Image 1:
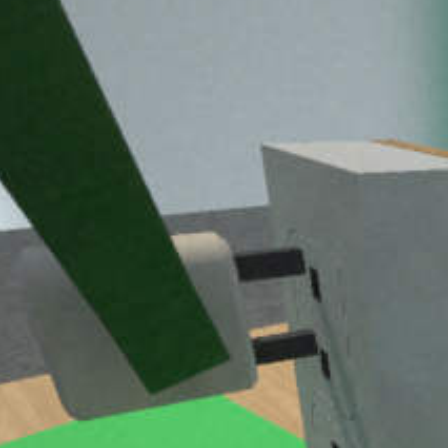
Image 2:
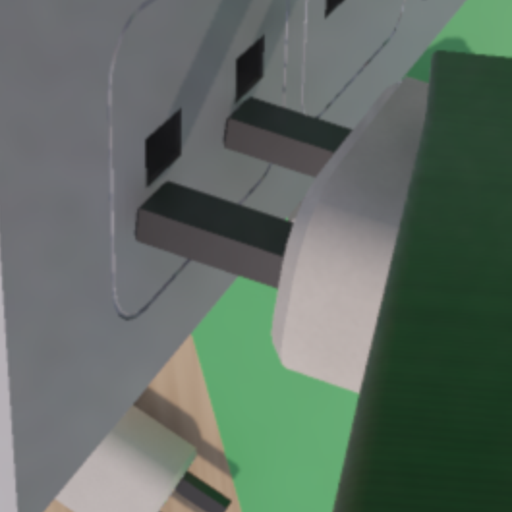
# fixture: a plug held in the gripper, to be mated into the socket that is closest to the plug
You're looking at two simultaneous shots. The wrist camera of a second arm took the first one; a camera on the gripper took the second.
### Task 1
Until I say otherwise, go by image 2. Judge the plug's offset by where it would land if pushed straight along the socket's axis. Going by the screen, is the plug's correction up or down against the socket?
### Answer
The correction is up on the screen.
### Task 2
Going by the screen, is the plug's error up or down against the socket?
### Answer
The error is down on the screen.
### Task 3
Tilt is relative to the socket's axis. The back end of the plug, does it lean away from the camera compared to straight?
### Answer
Yes
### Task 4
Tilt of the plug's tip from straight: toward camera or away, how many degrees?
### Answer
Toward, 4°
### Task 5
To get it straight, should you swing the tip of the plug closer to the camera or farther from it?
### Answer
farther
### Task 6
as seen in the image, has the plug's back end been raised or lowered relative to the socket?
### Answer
it's been lowered.
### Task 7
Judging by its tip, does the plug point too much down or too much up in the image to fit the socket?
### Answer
up
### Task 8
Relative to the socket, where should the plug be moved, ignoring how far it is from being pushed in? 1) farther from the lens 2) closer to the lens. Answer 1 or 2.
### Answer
1
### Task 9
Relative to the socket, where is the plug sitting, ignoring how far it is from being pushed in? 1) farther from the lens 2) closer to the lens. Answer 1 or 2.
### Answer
2
